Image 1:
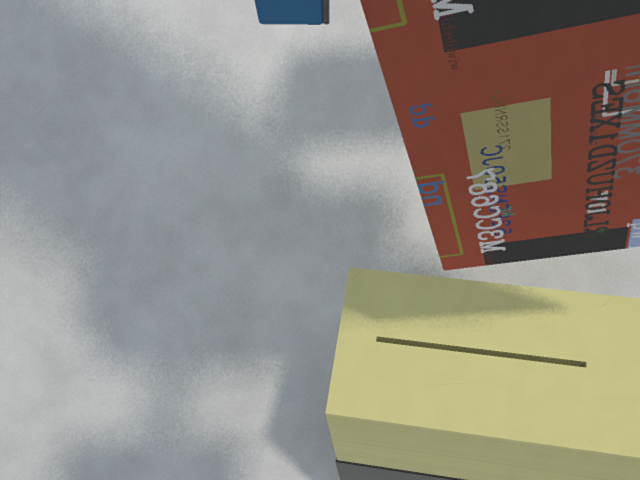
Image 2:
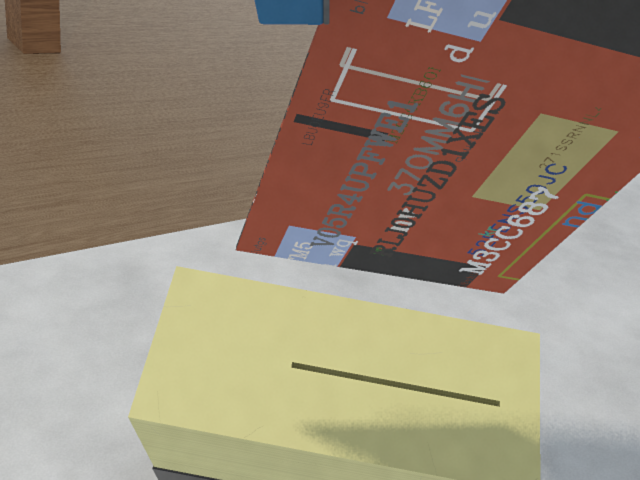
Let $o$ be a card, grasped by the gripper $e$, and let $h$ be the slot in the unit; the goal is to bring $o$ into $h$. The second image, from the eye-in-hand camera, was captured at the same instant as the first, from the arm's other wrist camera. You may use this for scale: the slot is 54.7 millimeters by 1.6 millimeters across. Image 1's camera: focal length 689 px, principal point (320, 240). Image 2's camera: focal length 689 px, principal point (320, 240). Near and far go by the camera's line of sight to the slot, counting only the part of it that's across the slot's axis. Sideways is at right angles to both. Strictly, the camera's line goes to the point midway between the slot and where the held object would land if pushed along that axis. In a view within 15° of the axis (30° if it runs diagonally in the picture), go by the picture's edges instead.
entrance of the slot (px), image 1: (478, 351)
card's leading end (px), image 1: (583, 252)
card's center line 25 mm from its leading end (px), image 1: (588, 180)
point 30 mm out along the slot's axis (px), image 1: (494, 302)
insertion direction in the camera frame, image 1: [0.08, 0.51, 0.86]
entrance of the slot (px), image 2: (395, 384)
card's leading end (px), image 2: (375, 271)
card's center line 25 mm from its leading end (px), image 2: (430, 198)
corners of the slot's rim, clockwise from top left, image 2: (295, 362), (497, 400), (497, 406), (293, 368)
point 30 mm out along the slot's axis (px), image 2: (418, 337)
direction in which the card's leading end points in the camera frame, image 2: [-0.29, 0.51, 0.81]
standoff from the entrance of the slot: 55.7 mm
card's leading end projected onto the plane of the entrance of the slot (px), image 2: (343, 375)
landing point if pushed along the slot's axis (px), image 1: (531, 357)
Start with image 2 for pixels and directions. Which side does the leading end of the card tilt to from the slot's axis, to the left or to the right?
left
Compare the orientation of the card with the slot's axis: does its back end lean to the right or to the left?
right
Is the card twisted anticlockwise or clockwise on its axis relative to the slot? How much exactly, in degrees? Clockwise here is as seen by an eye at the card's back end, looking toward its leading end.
9° anticlockwise
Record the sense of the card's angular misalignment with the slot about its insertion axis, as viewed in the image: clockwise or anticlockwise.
anticlockwise
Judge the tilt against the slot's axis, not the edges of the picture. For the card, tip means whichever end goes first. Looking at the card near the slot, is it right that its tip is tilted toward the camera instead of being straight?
Yes
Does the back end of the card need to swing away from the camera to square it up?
No
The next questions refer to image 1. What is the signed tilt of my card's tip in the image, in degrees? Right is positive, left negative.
10°
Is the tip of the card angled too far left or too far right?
Too far right
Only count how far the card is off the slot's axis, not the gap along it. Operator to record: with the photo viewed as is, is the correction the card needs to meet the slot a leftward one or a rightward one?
Leftward
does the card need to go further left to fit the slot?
yes
